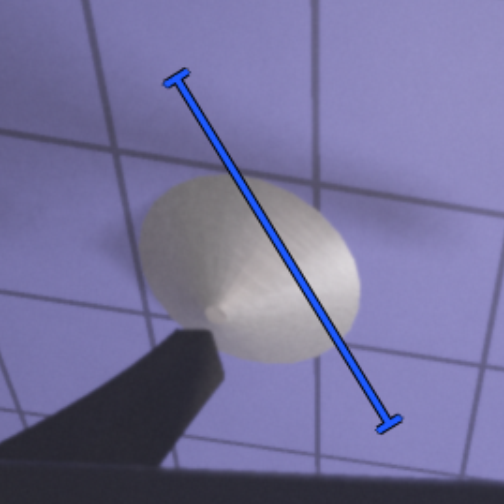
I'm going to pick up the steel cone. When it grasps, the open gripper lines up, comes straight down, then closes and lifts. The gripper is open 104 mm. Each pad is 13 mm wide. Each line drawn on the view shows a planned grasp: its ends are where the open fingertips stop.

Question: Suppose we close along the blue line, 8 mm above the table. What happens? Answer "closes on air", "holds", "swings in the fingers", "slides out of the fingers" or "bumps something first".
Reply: slides out of the fingers
